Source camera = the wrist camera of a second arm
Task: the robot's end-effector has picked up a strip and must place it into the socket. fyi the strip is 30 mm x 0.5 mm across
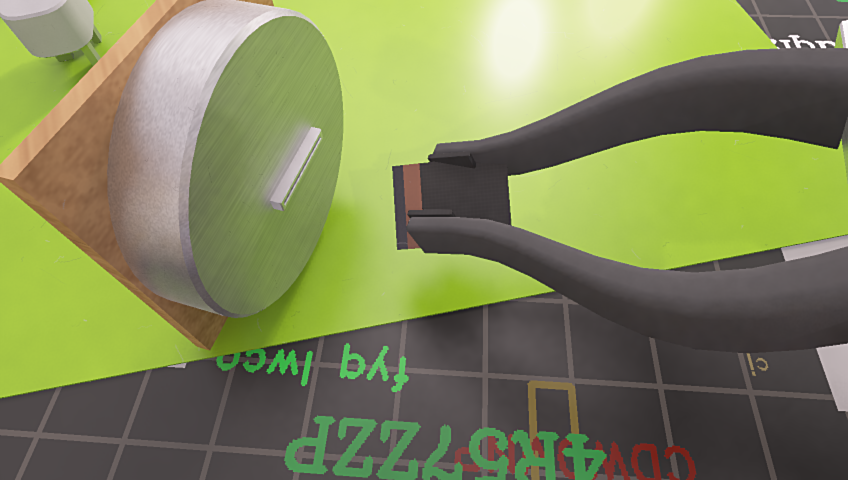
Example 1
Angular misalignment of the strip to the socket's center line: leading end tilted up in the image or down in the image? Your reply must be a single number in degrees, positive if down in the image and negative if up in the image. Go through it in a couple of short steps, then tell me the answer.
Leading end at (394, 207)
30 mm back along its center line: (479, 200)
If it were straight, that would be at (477, 227)
The difference has a component of 26.9 px up in the image
At about 2.92 px/mm, that's 26.9 / 2.92 = 9.2 mm
Its back end leans asin(9.2 / 30) = 18° that way, so its leading end points down in the image
Final answer: 18
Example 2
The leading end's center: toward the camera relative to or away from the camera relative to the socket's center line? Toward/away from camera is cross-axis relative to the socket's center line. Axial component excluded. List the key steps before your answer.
Leading end at (394, 207), socket at (303, 168)
Gap along the axis ≈ 32.4 mm
Pushed straight in, it lands at (310, 188)
Its miss has a component of 10.8 px away from the camera
Scale that way ≈ 1.17 px/mm
Offset = 10.8 / 1.17 = 9.2 mm
Final answer: away
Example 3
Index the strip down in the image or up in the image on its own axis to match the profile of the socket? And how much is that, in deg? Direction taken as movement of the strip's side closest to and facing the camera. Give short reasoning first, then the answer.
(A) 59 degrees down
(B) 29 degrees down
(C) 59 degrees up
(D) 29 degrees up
Across its leading end, its midline runs from (392, 168) to (396, 247)
Matched to the socket, that would run from (397, 176) to (391, 241)
So it's rolled about 29° down in the image
Final answer: D
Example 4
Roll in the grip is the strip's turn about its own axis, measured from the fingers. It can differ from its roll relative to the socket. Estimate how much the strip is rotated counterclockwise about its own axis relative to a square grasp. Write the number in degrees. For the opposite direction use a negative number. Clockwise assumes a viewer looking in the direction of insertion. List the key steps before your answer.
Across its leading end, its midline runs from (392, 168) to (396, 247)
Square in the fingers, that would run from (397, 176) to (391, 242)
So it's rolled about 28° counterclockwise
Final answer: 28
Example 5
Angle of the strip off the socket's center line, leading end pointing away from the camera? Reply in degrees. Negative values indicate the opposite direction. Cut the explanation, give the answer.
1
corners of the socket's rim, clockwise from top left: (320, 136), (320, 138), (285, 204), (284, 201)
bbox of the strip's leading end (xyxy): [392, 168, 397, 247]
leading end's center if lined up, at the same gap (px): (392, 188)
